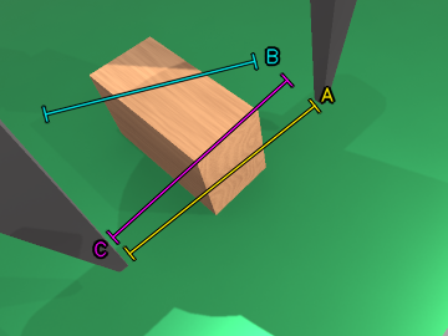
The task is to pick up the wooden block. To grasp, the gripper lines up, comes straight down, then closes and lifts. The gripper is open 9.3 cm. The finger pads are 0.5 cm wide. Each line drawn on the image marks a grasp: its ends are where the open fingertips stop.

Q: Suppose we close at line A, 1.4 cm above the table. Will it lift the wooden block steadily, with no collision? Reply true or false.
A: true
